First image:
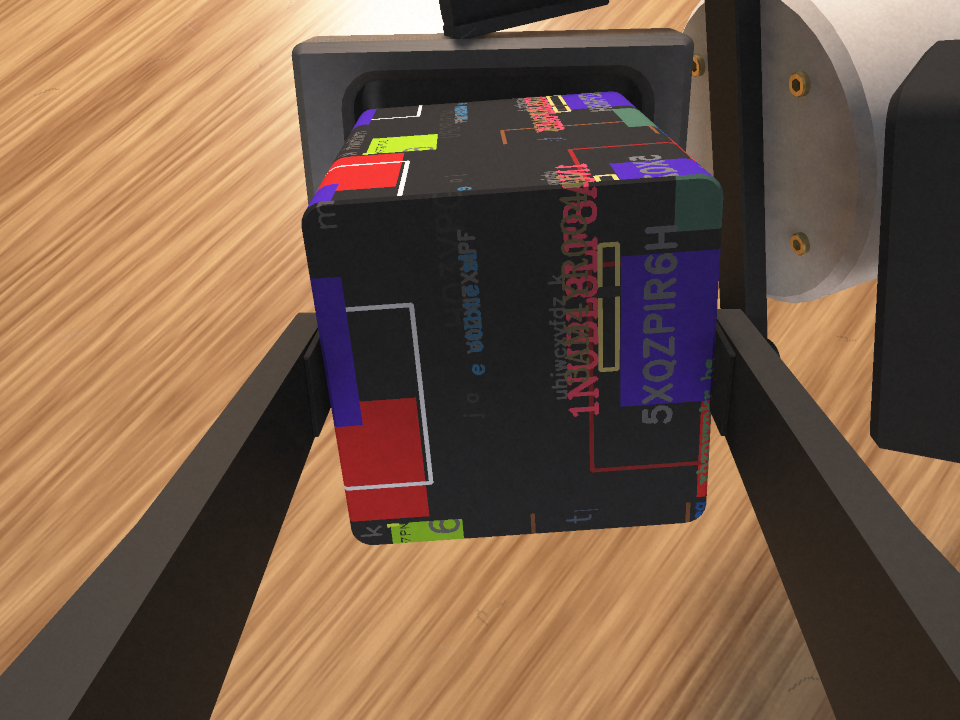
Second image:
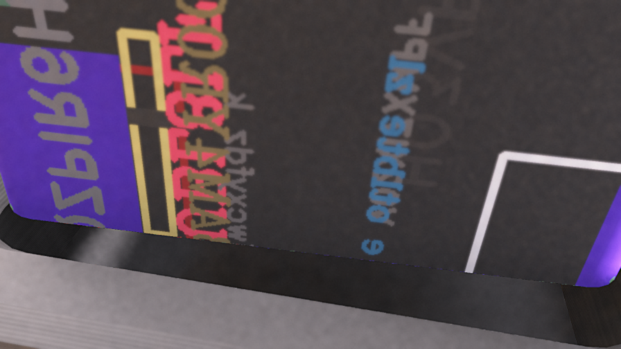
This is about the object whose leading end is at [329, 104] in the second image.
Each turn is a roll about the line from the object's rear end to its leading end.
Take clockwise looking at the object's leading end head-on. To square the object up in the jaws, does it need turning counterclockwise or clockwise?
counterclockwise
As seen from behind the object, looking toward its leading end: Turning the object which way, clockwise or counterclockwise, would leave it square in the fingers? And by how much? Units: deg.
clockwise, 2.5°
